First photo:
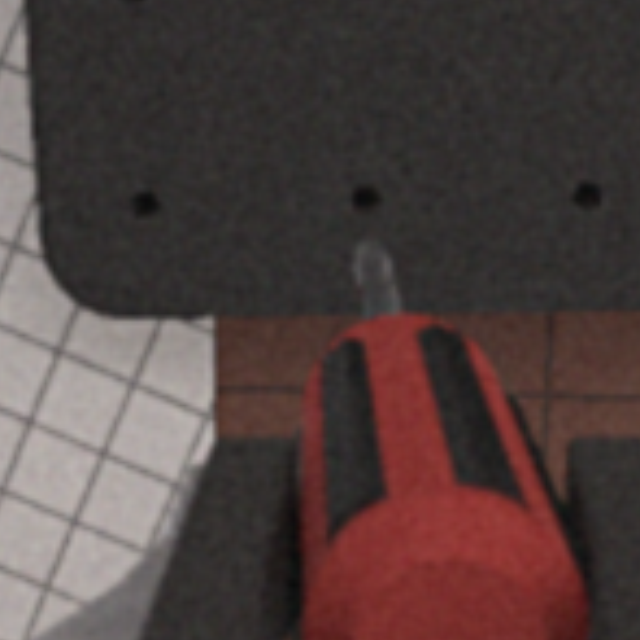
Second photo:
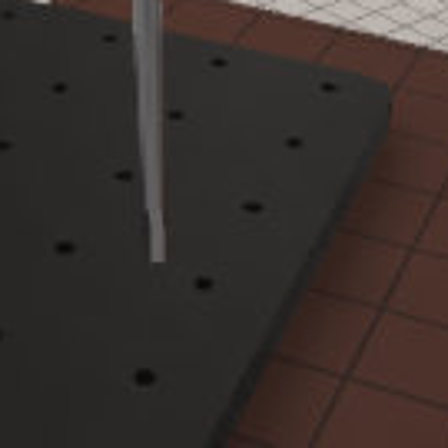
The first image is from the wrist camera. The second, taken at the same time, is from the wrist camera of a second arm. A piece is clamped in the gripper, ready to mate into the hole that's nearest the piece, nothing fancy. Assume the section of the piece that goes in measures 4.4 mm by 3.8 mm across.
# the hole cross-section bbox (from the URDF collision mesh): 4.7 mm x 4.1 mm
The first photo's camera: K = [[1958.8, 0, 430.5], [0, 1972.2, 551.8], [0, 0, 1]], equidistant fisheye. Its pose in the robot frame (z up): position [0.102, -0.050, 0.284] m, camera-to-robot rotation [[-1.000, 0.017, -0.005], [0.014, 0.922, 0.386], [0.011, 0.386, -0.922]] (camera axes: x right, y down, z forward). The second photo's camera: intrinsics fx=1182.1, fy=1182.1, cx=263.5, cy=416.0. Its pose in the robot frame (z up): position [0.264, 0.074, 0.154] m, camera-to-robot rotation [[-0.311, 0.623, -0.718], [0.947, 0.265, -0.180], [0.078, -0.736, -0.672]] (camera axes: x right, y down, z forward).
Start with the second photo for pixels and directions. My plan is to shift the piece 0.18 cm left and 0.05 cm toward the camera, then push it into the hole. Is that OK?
Not yet. Tilt the piece's rear end 2.9 deg right and 4.5 deg toward the camera, pivoting on its tip. Then make that move, and push it straight in.
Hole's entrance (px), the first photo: (365, 200)
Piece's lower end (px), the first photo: (370, 254)
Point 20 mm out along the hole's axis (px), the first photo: (362, 232)
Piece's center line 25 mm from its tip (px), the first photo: (377, 290)
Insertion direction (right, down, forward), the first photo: [-0.01, -0.39, 0.92]
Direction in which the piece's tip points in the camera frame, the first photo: [-0.06, -0.31, 0.95]
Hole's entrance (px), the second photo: (144, 376)
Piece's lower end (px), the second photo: (156, 258)
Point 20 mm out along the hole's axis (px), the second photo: (145, 289)
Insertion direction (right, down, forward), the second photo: [-0.08, 0.74, 0.67]
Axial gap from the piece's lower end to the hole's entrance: 2.64 cm
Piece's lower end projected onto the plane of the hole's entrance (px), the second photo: (154, 375)
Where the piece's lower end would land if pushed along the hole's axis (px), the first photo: (373, 209)
